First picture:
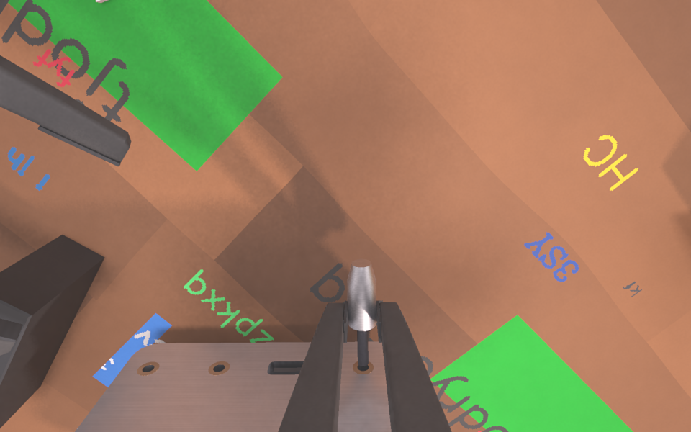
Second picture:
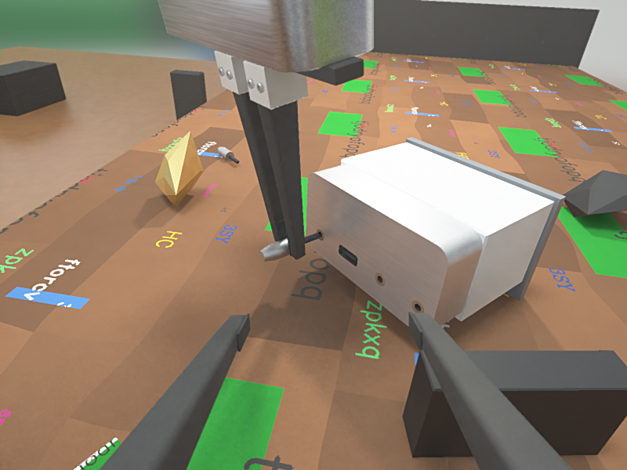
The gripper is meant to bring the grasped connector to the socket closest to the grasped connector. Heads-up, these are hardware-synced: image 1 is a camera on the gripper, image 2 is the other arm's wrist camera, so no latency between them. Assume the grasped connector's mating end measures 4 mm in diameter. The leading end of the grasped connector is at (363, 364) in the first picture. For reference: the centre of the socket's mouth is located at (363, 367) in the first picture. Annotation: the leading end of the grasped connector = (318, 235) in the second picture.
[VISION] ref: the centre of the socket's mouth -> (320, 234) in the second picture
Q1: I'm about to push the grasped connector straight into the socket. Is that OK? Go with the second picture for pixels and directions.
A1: Yes. It's lined up and straight, so slide it straight in.
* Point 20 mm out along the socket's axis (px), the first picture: (362, 321)
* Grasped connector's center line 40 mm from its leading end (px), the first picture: (361, 266)
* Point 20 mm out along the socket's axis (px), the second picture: (294, 244)
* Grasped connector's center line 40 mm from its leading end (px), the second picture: (263, 255)
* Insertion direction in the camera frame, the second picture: [0.80, -0.29, 0.52]
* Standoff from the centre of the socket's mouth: 1 mm
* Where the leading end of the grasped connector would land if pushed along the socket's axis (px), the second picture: (320, 234)
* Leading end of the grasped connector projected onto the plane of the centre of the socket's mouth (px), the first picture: (363, 367)
